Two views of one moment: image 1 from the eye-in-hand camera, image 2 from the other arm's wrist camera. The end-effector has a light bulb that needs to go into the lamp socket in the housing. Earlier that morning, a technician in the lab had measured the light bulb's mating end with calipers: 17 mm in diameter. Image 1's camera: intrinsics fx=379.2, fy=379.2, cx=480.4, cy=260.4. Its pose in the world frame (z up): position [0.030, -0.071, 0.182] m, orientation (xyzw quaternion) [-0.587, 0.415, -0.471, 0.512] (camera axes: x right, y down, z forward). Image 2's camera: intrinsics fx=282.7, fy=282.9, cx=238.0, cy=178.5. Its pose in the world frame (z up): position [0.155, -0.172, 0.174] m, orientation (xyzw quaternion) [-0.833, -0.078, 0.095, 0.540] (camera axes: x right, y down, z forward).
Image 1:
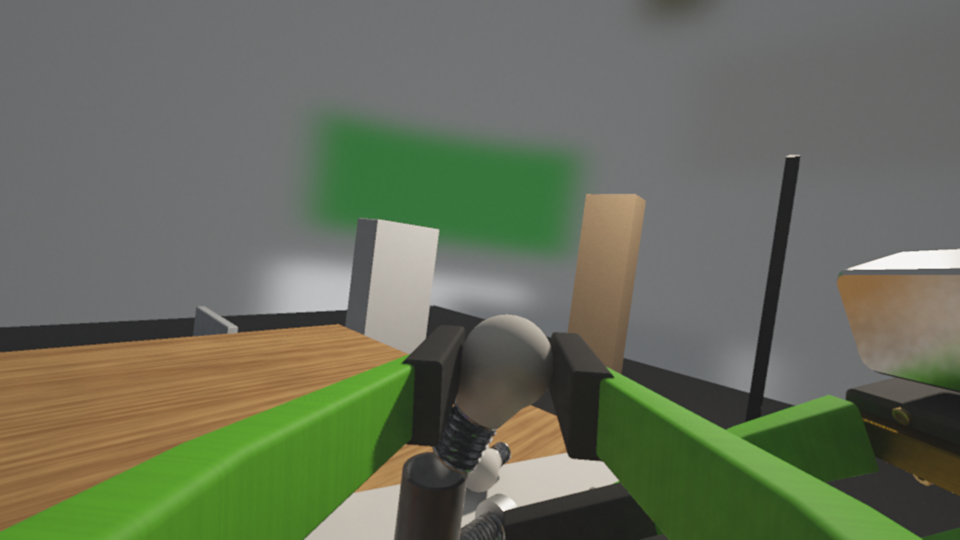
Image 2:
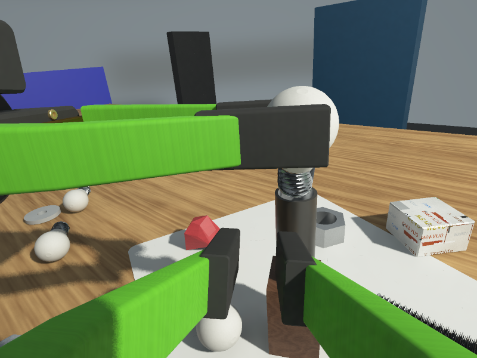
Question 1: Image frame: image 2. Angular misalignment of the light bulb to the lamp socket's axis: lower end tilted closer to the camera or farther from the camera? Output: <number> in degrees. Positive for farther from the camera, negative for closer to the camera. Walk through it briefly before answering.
If it were straight, the light bulb would be seen about 65° from end-on
It's seen about 43° from end-on
Its upper end leans 65 - 43 = 22° closer to the camera, so its lower end points farther from the camera
Final answer: 22

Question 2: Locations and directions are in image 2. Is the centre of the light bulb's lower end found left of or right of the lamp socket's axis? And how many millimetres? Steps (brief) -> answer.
Lower end at [294, 185], lamp socket at [295, 192]
Gap along the axis ≈ 6.3 mm
Pushed straight in, it lands at [294, 197]
Its miss has a component of 1.3 px left
Scale that way ≈ 2.01 px/mm
Offset = 1.3 / 2.01 = 0.6 mm
Final answer: left, 0.6 mm

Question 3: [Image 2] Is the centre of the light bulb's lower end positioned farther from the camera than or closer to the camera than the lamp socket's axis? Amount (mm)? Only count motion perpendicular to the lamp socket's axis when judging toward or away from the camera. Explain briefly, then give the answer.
Image 2: lower end at [294, 185], lamp socket at [295, 192]
Image 1: lower end at [452, 455], lamp socket at [435, 469]
Let g be the gap along the axis, d the offset away from image 2's camera, and s the offset to the right in image 2
s ≈ -0.6 mm
In image 2 it looks 3.3 mm out along the axis: 0.89 g + 0.45 d = 3.3
In image 1 it looks 5.0 mm across the axis (right is positive): -0.98 d + 0.21 s = 5.0
Solving: g = 6.4 mm, d = -5.2 mm
Final answer: closer, 5.2 mm

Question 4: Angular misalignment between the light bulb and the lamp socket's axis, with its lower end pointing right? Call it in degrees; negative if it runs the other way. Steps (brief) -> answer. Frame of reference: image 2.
Lower end at [294, 185]
50 mm back along its center line: [302, 92]
If it were straight, that would be at [295, 78]
The difference has a component of 6.8 px right
At about 2.6 px/mm, that's 6.8 / 2.6 = 2.6 mm
Its upper end leans asin(2.6 / 50) = 3° that way, so its lower end points left
Final answer: -3
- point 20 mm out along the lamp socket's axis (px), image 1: [442, 410]
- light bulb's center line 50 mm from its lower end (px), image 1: [528, 323]
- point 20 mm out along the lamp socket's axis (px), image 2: [296, 155]
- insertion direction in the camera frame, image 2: [0.07, 0.91, 0.40]
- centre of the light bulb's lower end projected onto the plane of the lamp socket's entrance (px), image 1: [450, 474]

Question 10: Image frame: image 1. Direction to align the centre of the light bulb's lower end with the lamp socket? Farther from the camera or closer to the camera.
farther

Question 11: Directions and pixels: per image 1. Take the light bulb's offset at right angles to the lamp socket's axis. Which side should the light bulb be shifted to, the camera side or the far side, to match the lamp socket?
The far side, 1.6 mm.
